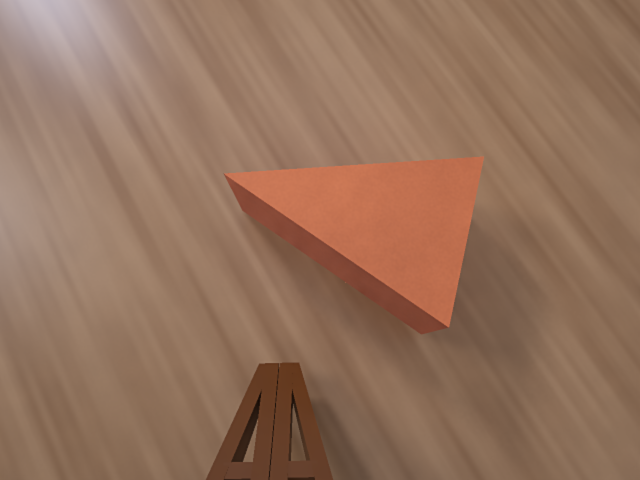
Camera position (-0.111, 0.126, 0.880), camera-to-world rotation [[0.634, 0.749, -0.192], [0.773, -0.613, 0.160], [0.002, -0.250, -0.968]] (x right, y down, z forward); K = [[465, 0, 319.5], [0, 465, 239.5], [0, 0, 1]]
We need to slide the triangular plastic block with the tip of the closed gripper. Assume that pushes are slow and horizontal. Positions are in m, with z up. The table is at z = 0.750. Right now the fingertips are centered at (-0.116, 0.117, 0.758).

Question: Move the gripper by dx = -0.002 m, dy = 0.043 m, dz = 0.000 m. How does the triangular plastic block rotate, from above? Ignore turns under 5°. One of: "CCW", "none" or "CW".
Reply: CCW
